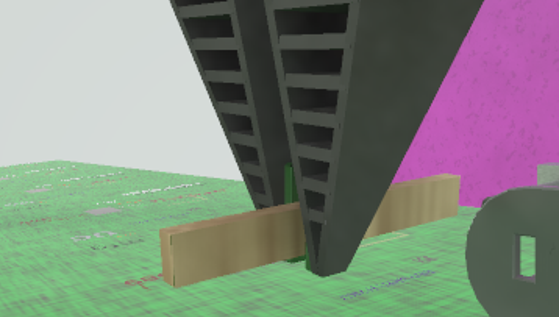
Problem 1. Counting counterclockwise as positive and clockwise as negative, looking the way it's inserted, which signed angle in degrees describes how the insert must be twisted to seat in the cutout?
6.2°
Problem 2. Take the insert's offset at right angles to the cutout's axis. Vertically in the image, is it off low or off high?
High
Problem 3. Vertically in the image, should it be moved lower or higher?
Lower
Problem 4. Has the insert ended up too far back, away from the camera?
Yes
